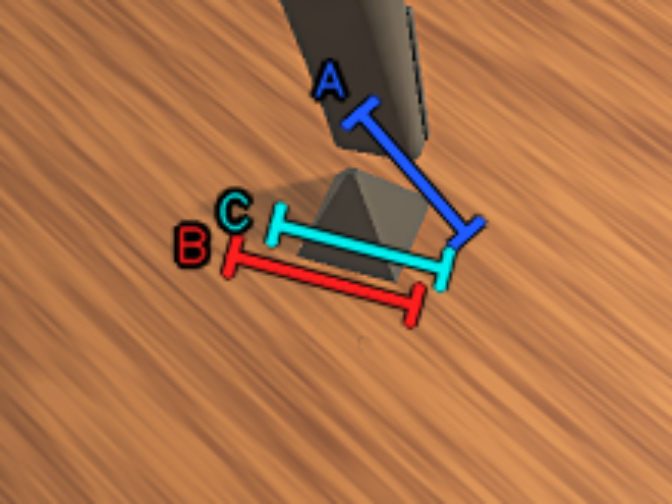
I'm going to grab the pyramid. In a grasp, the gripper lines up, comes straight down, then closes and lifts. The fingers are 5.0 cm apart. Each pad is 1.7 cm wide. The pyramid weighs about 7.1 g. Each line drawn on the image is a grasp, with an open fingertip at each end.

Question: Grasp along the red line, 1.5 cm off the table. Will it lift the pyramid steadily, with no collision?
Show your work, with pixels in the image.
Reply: Open fingertips: (232, 256) and (414, 305)
Way in: clear.
Between the pads: nothing. They close 1.1 cm to the side of it.
Answer: No.
